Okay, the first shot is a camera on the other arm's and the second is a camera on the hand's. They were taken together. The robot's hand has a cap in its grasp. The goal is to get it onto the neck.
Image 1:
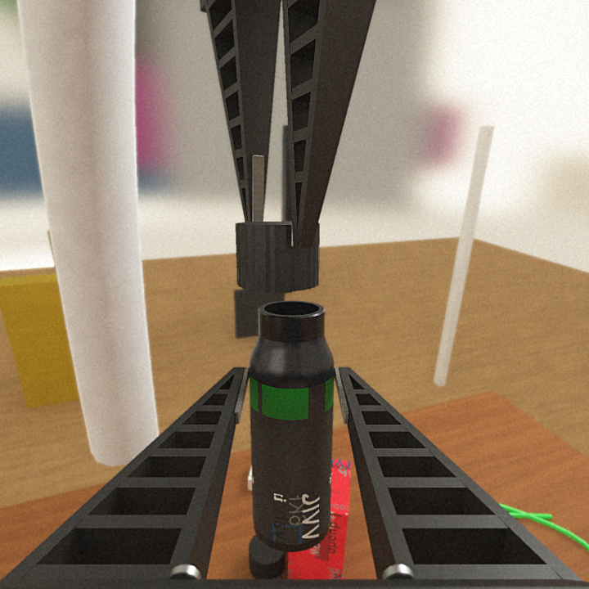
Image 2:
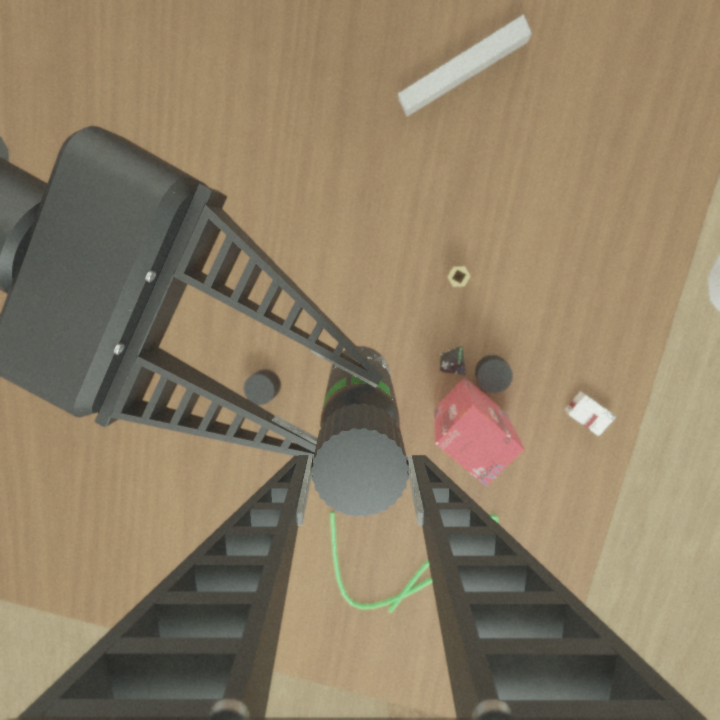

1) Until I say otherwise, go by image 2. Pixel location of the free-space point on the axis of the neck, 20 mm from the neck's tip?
(360, 470)
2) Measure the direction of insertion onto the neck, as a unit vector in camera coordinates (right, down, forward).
[0.01, -0.26, 0.97]
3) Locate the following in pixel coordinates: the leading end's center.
(360, 443)
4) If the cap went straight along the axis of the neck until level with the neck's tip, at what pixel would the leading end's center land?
(360, 432)
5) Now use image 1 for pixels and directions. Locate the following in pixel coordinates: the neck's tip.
(291, 308)
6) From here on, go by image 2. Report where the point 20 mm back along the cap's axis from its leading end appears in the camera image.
(360, 468)
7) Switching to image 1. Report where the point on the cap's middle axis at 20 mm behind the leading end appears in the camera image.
(277, 232)
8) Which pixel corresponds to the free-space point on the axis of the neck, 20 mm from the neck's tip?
(291, 259)
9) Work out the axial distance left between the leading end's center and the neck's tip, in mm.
10.7 mm
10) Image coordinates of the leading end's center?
(278, 283)
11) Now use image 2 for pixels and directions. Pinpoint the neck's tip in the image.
(360, 446)
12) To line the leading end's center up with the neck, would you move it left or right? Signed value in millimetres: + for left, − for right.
-0.1
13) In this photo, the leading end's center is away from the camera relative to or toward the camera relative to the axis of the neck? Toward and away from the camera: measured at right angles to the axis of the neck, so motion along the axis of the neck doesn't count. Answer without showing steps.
toward
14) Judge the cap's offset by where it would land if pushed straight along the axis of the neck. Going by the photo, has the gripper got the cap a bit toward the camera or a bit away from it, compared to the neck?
A bit toward the camera, 6.1 mm.
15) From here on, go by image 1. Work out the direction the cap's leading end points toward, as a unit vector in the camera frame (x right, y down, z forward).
[0.00, 0.97, 0.23]
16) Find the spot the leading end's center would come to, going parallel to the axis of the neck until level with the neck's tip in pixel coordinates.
(278, 309)
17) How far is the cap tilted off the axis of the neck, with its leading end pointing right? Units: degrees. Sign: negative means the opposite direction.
0.0
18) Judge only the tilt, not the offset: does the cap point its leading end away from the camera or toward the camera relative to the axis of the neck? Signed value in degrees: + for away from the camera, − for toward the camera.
0.0
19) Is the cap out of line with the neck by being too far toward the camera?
Yes
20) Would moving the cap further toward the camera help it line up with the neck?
No
